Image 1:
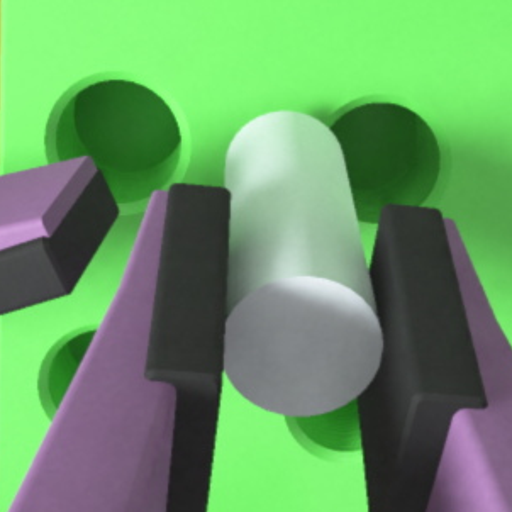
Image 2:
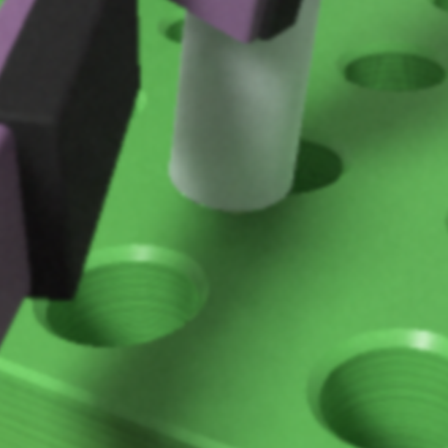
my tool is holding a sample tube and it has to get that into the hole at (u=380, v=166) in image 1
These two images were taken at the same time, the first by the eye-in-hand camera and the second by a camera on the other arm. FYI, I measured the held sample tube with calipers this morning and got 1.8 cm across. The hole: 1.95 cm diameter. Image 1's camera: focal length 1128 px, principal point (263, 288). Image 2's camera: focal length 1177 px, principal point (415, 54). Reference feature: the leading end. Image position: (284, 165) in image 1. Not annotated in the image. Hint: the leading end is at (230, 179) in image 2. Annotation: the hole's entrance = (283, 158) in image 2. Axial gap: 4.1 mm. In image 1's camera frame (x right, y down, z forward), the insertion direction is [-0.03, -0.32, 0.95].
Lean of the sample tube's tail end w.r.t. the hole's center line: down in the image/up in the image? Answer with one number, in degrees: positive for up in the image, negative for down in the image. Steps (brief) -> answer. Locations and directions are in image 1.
Leading end at (284, 165)
50 mm back along its center line: (299, 332)
If it were straight, that would be at (307, 265)
The difference has a component of 68.8 px down in the image
At about 8.46 px/mm, that's 68.8 / 8.46 = 8.1 mm
Its tail end leans asin(8.1 / 50) = 9° that way, so its leading end points up in the image
Final answer: -9
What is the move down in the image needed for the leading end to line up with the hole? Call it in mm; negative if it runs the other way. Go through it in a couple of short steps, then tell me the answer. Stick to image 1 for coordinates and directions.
Leading end at (284, 165), hole at (380, 166)
Gap along the axis ≈ 4.1 mm
Pushed straight in, it lands at (283, 159)
Its miss has a component of 7.1 px up in the image
Scale that way ≈ 6.31 px/mm
Offset = 7.1 / 6.31 = 1.1 mm
Final answer: 1.1
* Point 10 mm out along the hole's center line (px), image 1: (388, 180)
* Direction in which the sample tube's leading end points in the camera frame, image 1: [-0.02, -0.47, 0.88]
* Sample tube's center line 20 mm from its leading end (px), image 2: (246, 62)
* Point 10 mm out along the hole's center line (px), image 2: (282, 102)
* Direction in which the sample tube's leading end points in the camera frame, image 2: [-0.18, 0.87, 0.46]
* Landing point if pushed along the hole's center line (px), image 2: (231, 203)
